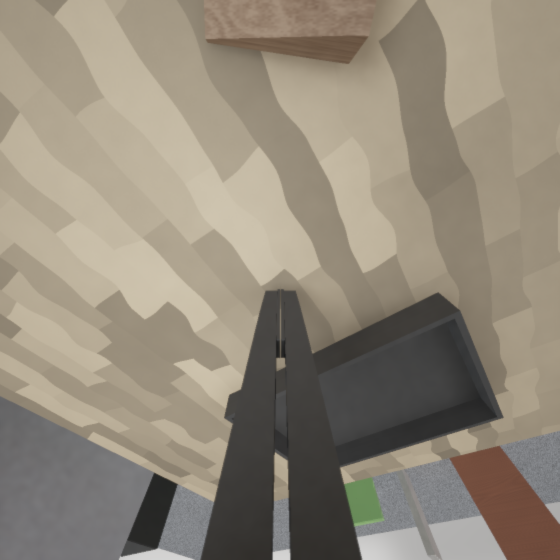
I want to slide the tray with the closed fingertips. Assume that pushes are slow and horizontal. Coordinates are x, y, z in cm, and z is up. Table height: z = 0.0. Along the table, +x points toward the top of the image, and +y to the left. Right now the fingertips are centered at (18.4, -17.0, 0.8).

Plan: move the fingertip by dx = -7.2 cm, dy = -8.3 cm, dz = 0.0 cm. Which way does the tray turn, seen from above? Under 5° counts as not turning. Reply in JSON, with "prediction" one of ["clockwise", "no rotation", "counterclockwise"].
{"prediction": "clockwise"}
